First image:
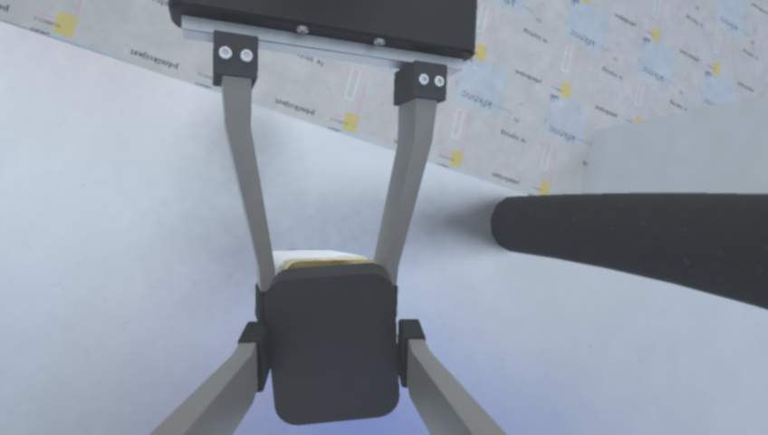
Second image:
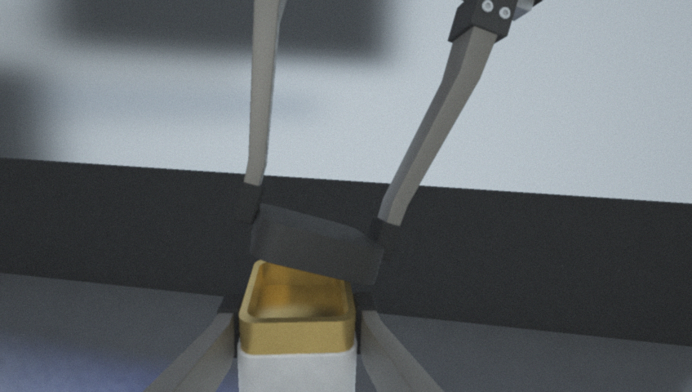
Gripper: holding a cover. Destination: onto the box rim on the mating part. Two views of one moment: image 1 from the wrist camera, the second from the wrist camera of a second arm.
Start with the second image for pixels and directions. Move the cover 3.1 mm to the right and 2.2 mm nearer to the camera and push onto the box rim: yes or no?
No. That move goes the wrong way. Swing the cover's back end 16 deg to the left and 13 deg nearer to the camera, pivoting on its leading end. Twist it 6 deg clockwise, as seen from its back end. Shift the cover 3.1 mm to the left and 2.2 mm nearer to the camera. Then push it straight on.
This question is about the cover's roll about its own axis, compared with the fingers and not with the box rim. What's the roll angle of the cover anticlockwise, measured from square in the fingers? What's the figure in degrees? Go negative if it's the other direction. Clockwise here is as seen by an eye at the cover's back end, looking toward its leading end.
4
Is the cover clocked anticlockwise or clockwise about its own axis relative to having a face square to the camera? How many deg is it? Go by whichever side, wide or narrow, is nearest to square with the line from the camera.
Anticlockwise, 10 deg
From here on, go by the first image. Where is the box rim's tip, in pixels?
[334, 323]
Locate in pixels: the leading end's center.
[335, 335]
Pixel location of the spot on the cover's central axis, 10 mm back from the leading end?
[334, 346]
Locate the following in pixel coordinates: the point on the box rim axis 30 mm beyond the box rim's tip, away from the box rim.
[354, 337]
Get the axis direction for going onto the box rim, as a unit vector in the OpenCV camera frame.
[-0.37, 0.03, 0.93]
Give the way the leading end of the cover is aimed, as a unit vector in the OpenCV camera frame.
[-0.10, -0.19, 0.98]
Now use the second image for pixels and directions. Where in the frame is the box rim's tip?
[299, 285]
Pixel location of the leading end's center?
[307, 255]
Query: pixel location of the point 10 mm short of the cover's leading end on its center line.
[313, 233]
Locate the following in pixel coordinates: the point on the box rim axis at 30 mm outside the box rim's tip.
[300, 219]
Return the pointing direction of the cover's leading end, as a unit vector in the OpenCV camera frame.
[-0.28, 0.96, 0.02]
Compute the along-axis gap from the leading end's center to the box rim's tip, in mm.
13.1 mm
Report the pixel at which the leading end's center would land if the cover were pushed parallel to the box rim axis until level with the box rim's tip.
[306, 283]
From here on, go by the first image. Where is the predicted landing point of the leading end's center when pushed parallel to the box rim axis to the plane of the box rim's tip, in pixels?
[327, 328]
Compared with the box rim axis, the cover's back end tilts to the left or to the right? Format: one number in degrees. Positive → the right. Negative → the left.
-16
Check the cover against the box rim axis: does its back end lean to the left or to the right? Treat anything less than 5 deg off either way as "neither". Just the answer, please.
Left
